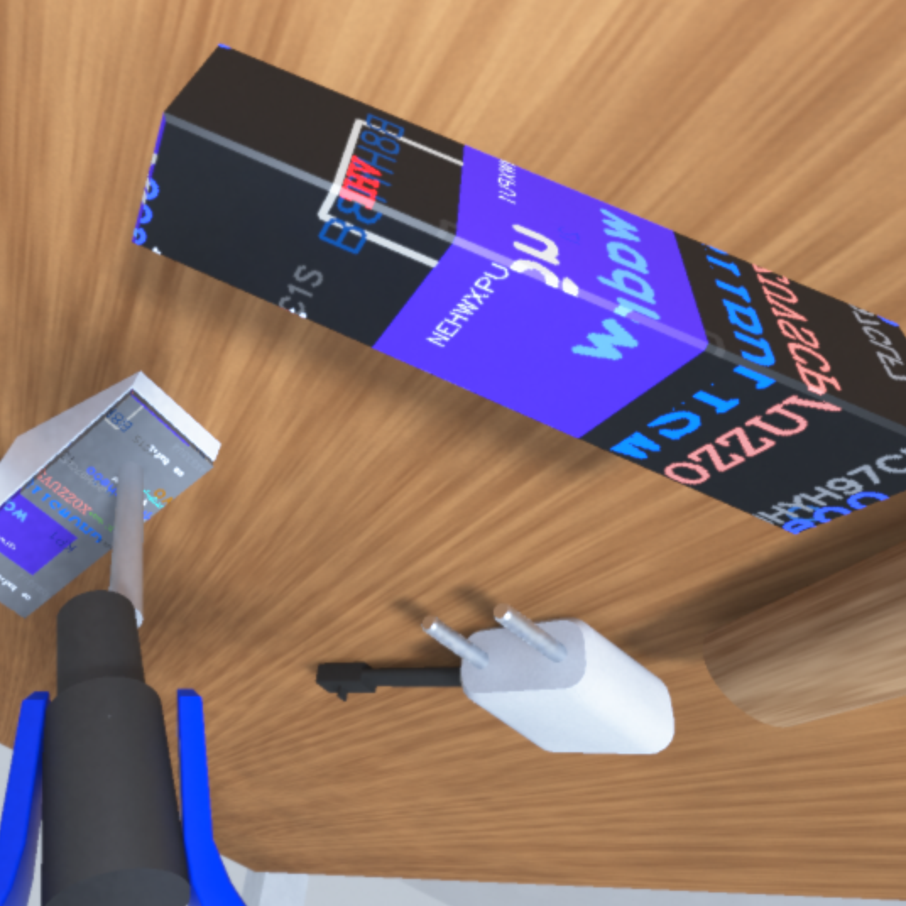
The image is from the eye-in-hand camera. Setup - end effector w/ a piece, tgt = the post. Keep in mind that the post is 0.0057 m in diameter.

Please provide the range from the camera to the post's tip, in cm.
10.9 cm

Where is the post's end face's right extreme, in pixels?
(142, 620)

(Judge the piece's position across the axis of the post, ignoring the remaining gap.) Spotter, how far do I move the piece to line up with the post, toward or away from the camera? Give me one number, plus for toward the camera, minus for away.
-1.9 mm

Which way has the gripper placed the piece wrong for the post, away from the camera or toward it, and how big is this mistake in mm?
Toward the camera, 1.9 mm.

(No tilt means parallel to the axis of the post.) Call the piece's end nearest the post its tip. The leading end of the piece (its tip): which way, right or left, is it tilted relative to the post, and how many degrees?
Left, 8°

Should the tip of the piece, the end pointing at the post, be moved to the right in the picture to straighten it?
Yes

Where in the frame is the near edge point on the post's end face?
(125, 605)

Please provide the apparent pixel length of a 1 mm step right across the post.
6.2

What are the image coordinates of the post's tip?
(124, 619)

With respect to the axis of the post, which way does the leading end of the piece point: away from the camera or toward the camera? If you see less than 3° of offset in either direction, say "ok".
Toward

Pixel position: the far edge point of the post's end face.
(123, 632)

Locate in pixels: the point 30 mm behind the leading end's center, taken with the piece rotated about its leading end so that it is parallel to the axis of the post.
(76, 825)

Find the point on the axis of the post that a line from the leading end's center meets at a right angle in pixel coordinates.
(124, 627)

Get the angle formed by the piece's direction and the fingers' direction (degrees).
8°

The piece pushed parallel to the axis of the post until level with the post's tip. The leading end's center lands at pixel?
(96, 609)

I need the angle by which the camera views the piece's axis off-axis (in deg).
51°

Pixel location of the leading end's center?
(96, 616)

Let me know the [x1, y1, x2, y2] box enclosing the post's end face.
[107, 606, 142, 632]

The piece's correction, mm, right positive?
4.5 mm

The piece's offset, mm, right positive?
-4.5 mm
